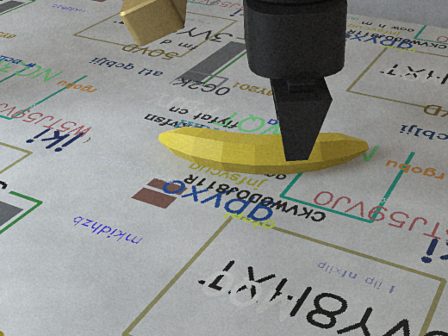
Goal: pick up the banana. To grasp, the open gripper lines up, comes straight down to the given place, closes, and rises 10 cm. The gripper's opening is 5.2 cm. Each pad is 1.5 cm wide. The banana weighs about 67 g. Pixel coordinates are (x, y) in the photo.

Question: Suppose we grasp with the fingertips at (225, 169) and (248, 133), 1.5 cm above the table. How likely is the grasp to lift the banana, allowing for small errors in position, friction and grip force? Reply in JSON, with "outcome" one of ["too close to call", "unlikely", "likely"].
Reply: {"outcome": "too close to call"}
